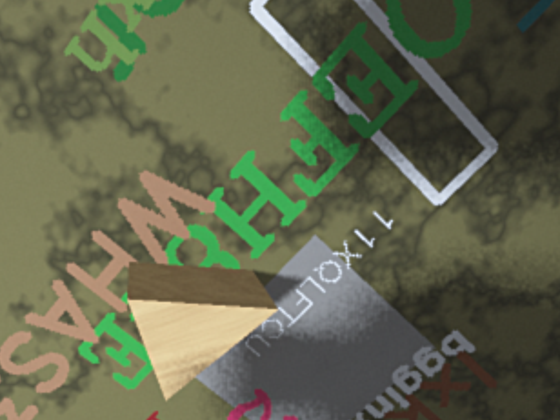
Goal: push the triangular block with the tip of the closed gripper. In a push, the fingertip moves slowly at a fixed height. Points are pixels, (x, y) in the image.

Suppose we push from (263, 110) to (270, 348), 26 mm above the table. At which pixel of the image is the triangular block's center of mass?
(184, 314)

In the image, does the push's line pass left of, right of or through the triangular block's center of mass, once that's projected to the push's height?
Right of it

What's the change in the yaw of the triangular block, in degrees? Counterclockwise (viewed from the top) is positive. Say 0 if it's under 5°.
-48
